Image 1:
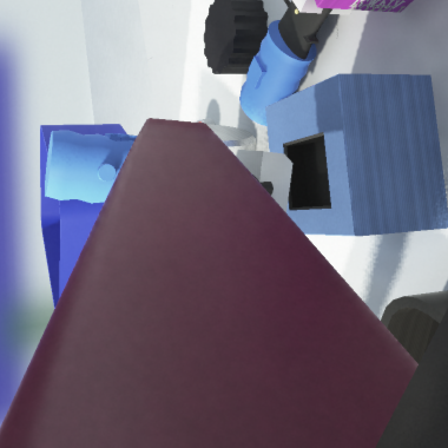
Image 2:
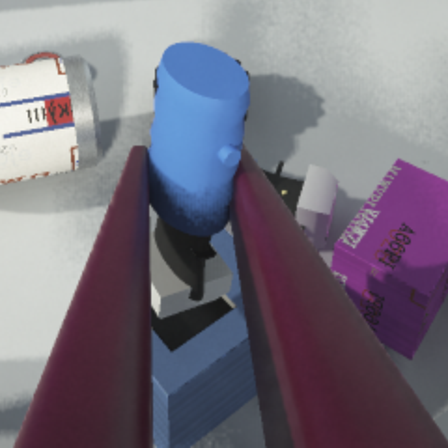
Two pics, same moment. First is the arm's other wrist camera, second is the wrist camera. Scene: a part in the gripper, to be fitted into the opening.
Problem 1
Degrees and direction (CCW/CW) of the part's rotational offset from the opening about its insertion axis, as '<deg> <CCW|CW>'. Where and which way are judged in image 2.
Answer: 9.9 CW
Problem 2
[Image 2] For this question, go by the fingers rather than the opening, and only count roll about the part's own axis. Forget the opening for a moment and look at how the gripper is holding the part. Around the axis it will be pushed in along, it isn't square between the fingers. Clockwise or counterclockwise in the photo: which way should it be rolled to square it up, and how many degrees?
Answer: clockwise, 25.6 degrees
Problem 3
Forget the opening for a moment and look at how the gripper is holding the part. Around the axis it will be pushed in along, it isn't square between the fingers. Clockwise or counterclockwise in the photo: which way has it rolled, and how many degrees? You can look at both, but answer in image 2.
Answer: counterclockwise, 25.6 degrees
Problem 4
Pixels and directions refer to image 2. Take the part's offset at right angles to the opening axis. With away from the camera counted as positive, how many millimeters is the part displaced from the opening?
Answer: -4.4 mm
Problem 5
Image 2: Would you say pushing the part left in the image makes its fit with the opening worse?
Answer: Yes
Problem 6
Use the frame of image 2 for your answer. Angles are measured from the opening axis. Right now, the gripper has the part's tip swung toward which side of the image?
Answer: Left
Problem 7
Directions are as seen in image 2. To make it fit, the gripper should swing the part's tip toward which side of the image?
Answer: Right
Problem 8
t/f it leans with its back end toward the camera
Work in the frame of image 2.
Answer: false
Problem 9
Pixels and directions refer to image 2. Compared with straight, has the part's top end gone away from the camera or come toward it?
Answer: Away
